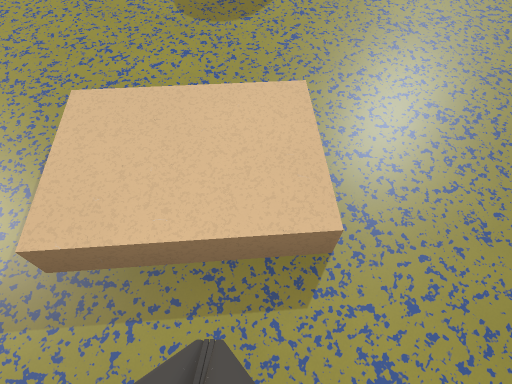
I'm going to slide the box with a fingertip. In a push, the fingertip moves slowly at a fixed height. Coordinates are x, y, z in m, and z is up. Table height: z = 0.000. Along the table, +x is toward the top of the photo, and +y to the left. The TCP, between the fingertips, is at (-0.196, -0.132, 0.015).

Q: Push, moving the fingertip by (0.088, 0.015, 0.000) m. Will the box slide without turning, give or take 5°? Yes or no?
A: Yes

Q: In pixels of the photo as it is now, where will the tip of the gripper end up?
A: (193, 166)

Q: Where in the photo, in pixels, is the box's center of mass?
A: (191, 165)

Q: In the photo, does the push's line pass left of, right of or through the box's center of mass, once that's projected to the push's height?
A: Through it

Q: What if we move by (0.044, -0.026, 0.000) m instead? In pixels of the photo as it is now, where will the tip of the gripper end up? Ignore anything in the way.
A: (277, 247)
